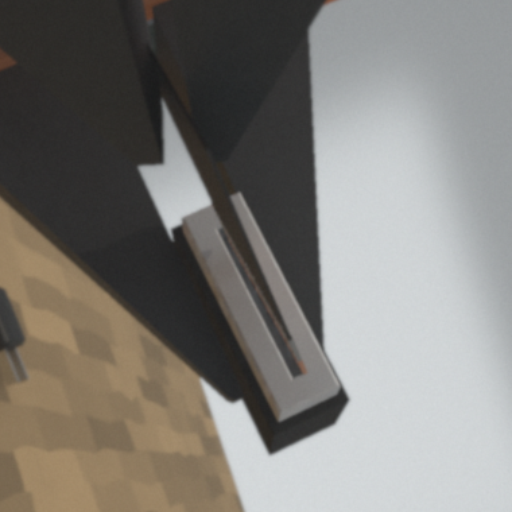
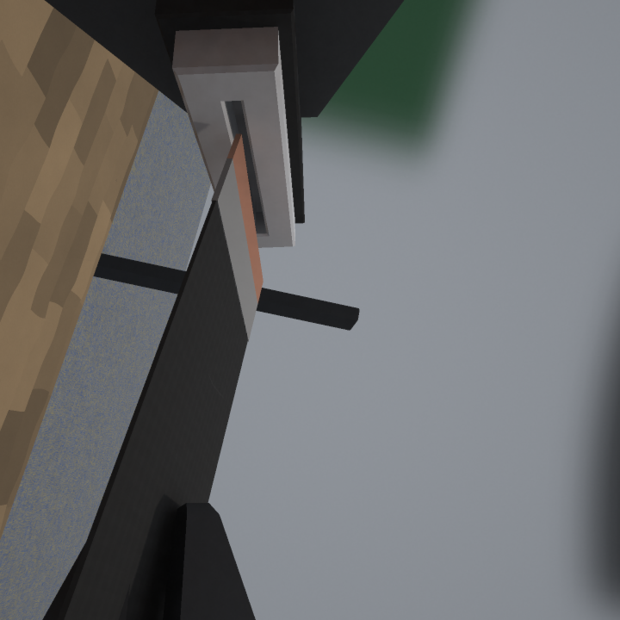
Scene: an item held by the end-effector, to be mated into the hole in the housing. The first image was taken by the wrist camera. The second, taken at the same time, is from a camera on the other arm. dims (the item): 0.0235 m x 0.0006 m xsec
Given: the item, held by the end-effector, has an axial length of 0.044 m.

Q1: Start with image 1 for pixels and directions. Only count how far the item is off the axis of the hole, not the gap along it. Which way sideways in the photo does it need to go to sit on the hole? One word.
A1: left

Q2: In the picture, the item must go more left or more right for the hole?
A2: More left

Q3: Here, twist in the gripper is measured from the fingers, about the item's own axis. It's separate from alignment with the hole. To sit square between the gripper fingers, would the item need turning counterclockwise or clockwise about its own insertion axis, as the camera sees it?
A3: Clockwise

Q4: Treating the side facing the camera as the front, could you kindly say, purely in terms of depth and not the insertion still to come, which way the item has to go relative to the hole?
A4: Toward the back

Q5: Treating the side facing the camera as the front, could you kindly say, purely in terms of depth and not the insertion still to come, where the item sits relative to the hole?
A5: In front of it

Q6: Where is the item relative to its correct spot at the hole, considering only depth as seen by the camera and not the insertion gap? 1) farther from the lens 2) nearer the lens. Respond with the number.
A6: 2

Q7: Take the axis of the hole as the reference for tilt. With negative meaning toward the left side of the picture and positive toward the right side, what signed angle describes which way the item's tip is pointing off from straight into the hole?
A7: +15°

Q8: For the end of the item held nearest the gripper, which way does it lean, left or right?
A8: left

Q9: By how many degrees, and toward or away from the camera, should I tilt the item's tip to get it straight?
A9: 8 degrees, away from the camera.

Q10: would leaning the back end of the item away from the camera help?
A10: no

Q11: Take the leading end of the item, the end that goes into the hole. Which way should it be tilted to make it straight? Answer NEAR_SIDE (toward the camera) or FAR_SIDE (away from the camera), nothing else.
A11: FAR_SIDE
